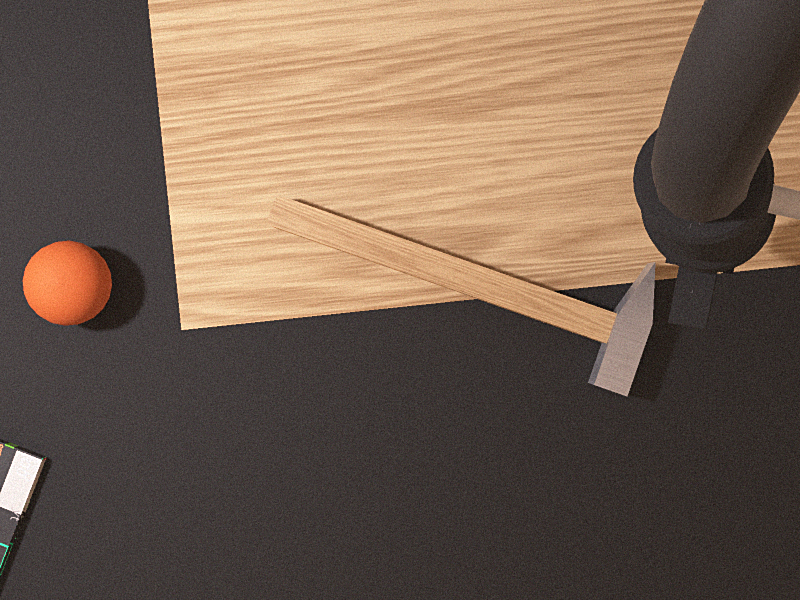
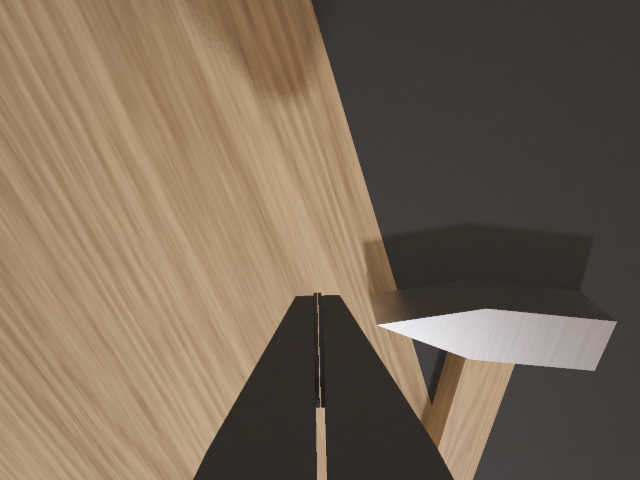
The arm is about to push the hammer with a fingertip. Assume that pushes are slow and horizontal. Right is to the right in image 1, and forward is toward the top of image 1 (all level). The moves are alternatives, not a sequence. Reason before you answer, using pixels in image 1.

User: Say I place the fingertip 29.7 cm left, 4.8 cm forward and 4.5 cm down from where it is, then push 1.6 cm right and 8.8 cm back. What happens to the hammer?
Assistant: Center of mass: (597, 328)
Path: (265, 168) to (287, 296)
Looking along the push, its line passes 20.6 cm right of the center of mass.
Pushing on the right turns it counterclockwise.
Answer: It slides, and turns counterclockwise by about 15° (seen from above).

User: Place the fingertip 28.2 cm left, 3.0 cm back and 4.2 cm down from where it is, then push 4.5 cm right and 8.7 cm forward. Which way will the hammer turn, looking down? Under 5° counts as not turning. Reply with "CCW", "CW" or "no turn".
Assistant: Center of mass: (597, 328)
Path: (285, 281) to (351, 155)
Looking along the push, its line passes 20.5 cm left of the center of mass.
Pushing on the left turns it clockwise.
Answer: CW
